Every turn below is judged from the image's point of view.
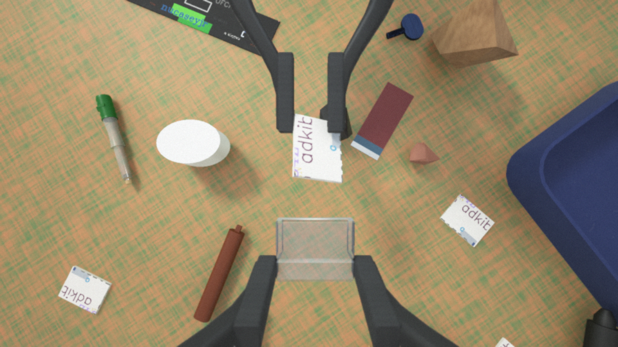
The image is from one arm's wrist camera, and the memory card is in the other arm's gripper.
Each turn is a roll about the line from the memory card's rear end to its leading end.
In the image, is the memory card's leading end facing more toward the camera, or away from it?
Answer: toward

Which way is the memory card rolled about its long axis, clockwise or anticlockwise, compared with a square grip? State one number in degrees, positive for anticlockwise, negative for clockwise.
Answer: -22
